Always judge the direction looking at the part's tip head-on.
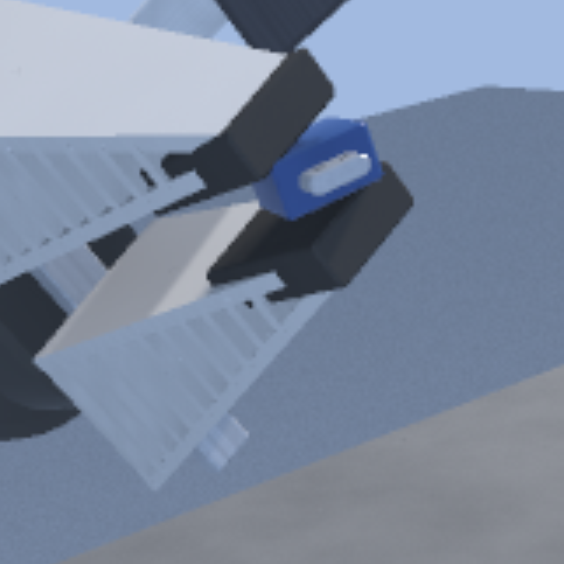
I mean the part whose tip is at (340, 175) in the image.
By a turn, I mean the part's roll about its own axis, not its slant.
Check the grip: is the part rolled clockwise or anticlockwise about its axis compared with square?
clockwise
